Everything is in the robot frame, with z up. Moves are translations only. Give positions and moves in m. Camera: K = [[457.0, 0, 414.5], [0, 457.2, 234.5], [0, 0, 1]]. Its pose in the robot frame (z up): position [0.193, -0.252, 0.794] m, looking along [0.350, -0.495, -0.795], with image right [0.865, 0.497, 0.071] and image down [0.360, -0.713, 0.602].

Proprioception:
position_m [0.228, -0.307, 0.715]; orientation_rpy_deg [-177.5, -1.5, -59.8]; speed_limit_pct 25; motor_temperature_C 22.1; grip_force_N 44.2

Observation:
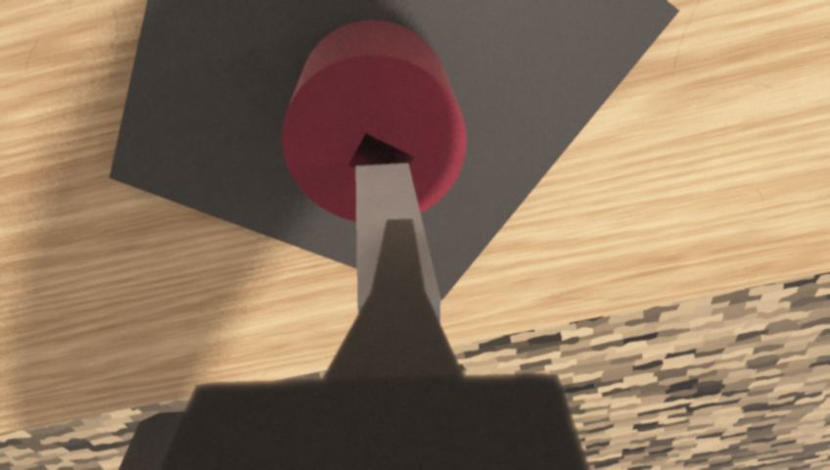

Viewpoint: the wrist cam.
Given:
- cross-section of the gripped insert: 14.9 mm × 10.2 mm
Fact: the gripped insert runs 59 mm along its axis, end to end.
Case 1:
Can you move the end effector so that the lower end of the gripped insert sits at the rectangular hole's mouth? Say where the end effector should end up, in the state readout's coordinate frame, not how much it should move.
[0.228, -0.307, 0.703]
